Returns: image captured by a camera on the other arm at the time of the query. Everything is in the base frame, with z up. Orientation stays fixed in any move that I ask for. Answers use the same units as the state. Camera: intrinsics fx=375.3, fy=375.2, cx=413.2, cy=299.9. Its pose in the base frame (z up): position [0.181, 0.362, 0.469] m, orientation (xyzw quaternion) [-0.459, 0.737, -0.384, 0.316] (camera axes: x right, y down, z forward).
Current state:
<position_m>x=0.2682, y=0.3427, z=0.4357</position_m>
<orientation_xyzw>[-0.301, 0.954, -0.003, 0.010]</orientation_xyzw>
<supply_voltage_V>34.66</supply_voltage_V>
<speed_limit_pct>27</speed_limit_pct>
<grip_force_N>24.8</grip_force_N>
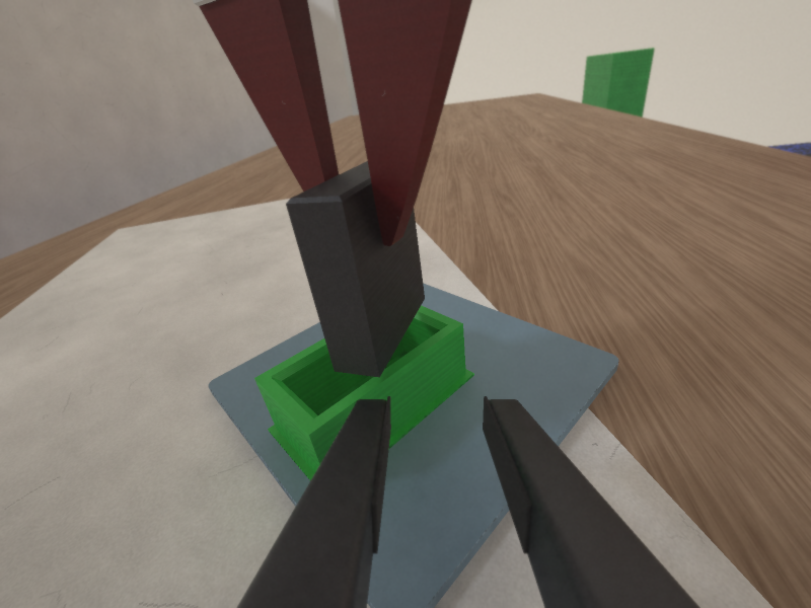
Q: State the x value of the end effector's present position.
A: 0.2682 m

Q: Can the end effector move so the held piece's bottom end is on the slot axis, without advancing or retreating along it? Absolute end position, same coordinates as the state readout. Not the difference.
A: x=0.2727, y=0.3492, z=0.4357
